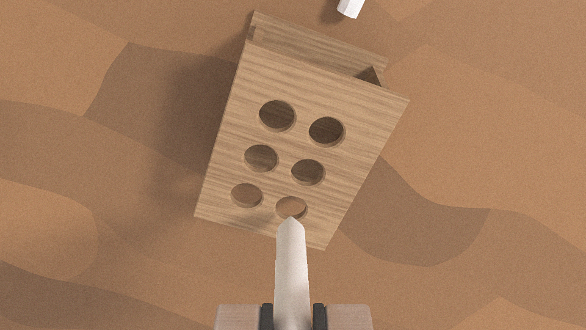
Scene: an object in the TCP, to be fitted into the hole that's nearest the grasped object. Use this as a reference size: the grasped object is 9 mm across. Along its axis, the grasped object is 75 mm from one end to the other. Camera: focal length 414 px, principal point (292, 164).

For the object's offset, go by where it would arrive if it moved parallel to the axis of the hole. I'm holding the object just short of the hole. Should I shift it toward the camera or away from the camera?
I should shift it away from the camera.

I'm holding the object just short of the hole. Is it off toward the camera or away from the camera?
It's off toward the camera.

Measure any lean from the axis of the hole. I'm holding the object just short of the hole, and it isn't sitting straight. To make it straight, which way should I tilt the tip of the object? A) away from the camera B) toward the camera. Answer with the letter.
B

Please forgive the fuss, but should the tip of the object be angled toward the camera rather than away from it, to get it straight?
Yes

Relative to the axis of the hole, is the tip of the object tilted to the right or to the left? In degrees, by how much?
left, 0.7°

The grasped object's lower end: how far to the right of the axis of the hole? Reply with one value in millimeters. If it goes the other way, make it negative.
0.0

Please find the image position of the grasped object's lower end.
(290, 219)

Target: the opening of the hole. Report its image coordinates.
(290, 209)

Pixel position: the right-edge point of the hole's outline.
(306, 209)

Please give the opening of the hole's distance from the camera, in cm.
14.8 cm

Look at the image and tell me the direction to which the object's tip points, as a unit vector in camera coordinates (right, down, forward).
[-0.01, -0.39, 0.92]

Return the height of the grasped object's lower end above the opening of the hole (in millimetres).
6.8 mm

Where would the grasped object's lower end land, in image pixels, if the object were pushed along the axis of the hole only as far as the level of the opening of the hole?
(290, 206)

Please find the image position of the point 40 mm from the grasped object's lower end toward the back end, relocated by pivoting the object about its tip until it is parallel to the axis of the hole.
(289, 322)
